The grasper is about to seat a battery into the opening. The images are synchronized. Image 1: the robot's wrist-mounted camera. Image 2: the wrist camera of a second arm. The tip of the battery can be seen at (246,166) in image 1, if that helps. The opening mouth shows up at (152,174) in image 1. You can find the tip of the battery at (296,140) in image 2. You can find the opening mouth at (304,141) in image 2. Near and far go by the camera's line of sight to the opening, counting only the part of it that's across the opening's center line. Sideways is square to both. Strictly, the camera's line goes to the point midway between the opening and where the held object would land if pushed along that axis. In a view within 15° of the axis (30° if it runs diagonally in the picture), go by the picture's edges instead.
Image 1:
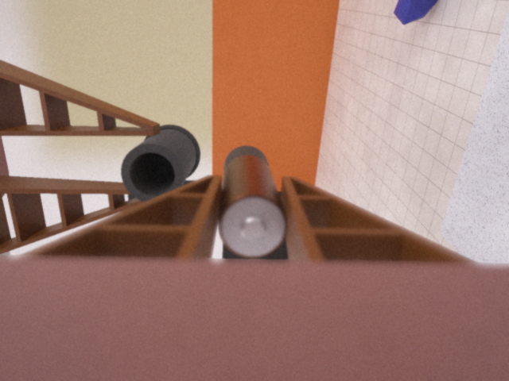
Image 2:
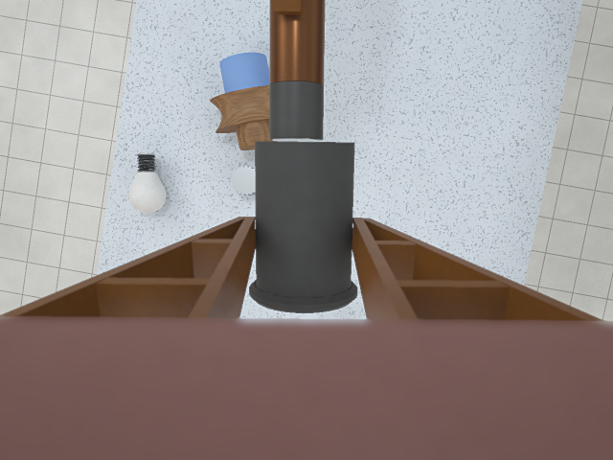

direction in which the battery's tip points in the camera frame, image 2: [-0.01, 0.99, 0.13]
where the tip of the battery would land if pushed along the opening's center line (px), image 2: (296,142)
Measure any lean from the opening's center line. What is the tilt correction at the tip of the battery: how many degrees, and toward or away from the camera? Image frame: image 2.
3° away from the camera
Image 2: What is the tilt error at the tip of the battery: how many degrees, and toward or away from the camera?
3° toward the camera
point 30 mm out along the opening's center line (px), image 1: (123,205)
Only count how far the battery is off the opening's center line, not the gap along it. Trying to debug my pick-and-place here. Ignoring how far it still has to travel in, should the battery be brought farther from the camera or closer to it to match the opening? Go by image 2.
Closer
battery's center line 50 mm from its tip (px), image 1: (253,227)
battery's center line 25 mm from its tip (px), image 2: (297,42)
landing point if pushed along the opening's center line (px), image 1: (246,166)
